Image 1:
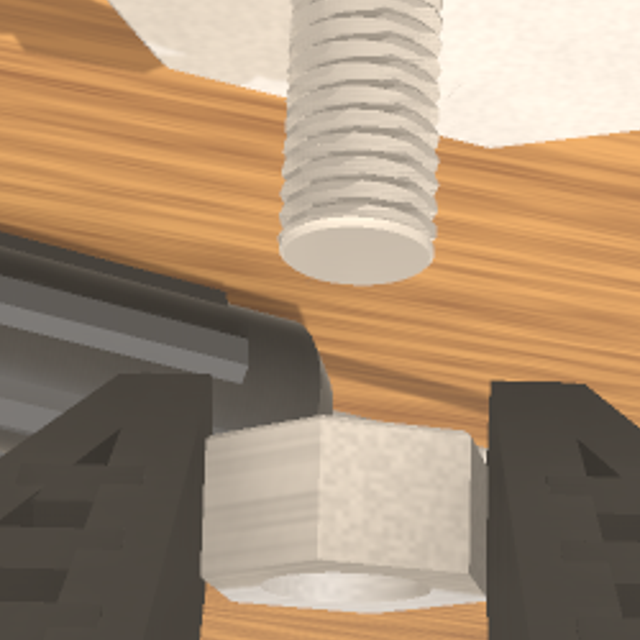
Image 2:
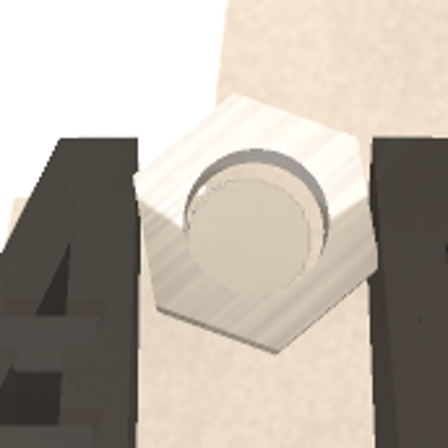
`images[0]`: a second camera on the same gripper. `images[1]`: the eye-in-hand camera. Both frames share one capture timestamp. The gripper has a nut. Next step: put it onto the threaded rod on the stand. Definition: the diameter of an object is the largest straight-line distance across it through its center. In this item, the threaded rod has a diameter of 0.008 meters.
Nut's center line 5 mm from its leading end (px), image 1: (346,551)
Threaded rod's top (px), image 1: (356,256)
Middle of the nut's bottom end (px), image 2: (254,232)
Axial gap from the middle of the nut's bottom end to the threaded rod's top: 9.9 mm

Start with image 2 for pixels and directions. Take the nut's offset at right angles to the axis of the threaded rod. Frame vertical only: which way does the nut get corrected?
Toward the bottom

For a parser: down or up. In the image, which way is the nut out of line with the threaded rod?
up
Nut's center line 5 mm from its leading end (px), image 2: (255,224)
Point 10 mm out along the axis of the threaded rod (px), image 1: (348,447)
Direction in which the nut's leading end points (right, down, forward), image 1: [0.03, -0.98, 0.21]

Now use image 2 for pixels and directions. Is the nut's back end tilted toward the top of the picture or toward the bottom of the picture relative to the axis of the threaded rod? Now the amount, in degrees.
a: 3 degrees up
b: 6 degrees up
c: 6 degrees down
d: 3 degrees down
b

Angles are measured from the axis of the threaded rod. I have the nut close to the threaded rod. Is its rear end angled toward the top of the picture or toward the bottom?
Top
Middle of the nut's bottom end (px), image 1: (349,450)
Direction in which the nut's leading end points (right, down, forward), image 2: [0.00, 0.08, 1.00]
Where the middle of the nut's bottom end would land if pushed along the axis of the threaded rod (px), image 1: (357,261)

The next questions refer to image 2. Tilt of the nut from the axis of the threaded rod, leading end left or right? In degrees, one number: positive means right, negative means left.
1
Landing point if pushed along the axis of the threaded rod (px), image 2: (248,230)
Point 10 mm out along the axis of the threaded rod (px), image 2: (254,242)
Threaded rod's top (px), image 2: (249,240)
